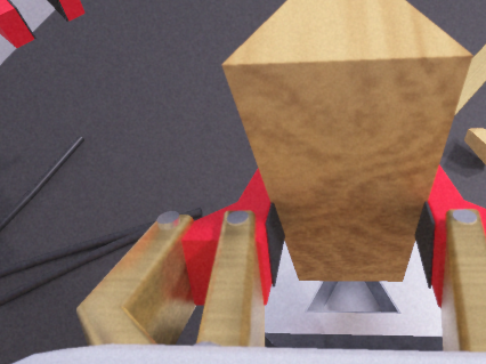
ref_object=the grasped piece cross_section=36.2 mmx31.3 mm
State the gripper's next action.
It's lined up and straight, so push it straight in.
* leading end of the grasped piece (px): [349, 251]
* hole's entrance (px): [351, 283]
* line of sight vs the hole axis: 16°
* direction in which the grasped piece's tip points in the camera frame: [0.08, 0.64, 0.77]
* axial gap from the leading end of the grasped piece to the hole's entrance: 41.9 mm
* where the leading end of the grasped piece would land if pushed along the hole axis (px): [350, 284]
